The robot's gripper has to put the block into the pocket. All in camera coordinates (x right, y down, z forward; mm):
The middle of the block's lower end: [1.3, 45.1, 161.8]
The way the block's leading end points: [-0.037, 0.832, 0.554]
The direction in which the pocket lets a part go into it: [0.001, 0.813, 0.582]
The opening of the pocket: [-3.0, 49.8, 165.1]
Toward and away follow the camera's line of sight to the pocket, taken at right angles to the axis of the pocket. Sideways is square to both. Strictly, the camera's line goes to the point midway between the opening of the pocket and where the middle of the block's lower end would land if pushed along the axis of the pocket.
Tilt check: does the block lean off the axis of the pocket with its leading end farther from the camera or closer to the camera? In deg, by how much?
2° closer
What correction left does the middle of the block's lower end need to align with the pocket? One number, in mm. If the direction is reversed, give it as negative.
4
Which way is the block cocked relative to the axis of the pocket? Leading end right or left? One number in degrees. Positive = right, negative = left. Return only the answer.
-2
